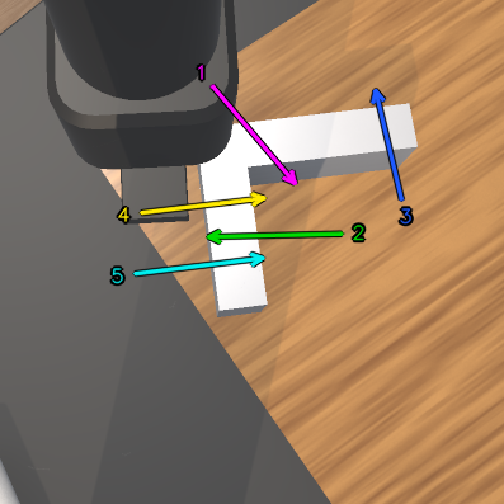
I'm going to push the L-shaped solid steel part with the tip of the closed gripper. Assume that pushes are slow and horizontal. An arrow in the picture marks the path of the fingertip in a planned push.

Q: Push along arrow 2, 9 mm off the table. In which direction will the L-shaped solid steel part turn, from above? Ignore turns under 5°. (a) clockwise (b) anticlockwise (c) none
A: a
